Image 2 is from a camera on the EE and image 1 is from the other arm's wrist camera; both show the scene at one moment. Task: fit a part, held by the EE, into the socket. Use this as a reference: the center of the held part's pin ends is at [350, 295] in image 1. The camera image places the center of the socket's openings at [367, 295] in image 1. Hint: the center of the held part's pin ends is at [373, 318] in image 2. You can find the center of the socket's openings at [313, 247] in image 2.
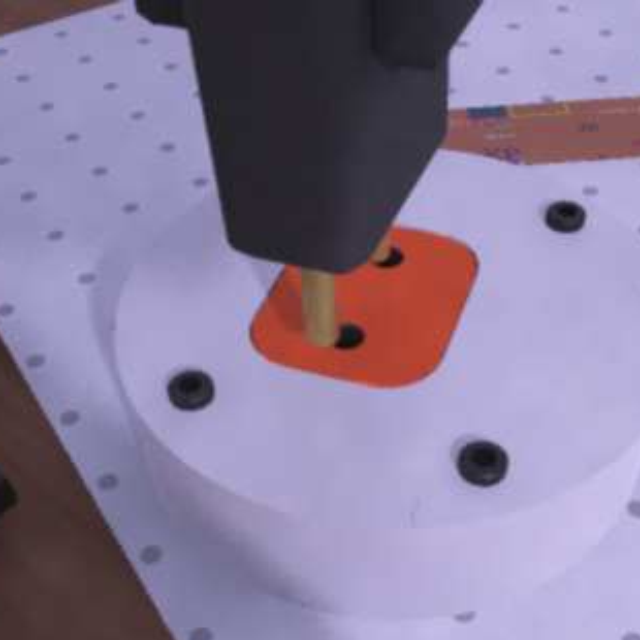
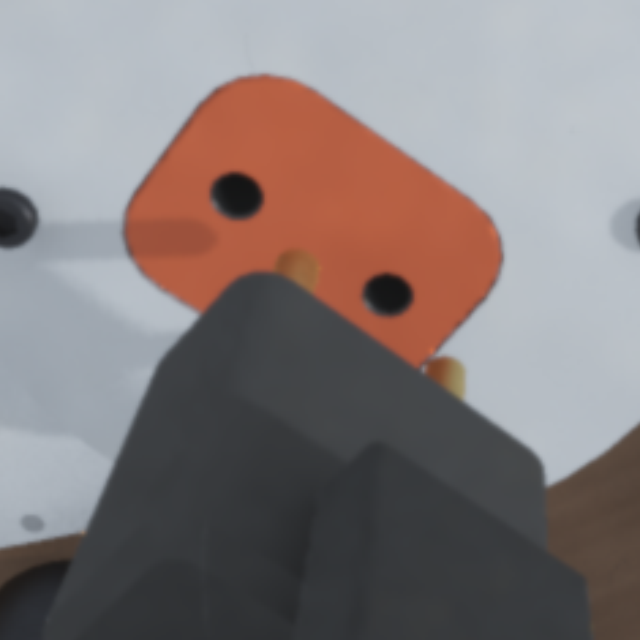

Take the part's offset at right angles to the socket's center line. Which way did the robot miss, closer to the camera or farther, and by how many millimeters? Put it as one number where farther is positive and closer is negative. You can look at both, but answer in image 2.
+3.4 mm
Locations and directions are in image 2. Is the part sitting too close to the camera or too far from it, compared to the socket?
Too far
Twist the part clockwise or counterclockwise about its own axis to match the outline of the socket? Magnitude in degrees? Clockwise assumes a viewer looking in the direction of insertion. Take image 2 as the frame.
3° counterclockwise
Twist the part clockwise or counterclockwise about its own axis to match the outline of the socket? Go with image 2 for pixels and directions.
Counterclockwise
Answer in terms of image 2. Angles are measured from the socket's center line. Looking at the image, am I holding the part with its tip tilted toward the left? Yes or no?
No
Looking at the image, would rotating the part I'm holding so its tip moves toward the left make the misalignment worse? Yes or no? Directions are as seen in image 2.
No
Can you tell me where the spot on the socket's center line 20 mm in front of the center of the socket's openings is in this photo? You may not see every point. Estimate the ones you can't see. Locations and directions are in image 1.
[366, 175]
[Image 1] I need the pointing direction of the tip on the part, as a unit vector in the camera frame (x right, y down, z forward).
[0.07, 0.62, 0.78]
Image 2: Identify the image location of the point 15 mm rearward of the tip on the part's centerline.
[356, 411]
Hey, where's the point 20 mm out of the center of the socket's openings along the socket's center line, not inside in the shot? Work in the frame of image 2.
[289, 355]
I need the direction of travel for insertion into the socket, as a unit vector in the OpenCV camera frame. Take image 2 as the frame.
[0.00, -0.46, 0.89]
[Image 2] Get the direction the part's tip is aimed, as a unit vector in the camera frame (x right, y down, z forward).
[0.04, -0.49, 0.87]
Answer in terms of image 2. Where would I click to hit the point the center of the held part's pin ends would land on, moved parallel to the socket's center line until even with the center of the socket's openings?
[377, 286]
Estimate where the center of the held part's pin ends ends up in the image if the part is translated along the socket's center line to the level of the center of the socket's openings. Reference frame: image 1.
[350, 329]
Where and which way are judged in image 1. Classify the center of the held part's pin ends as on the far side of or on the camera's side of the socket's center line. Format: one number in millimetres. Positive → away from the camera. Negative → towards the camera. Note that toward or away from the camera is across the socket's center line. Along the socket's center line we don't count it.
-7.6
